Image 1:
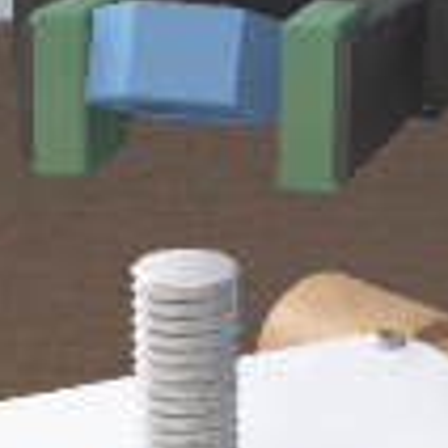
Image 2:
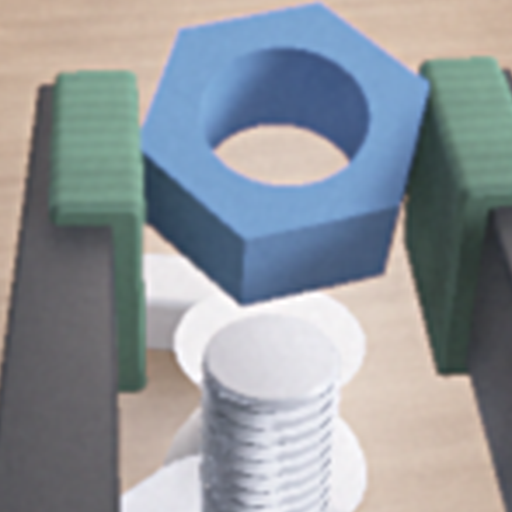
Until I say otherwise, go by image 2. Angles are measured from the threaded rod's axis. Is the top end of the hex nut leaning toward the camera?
Yes

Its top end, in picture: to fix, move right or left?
left
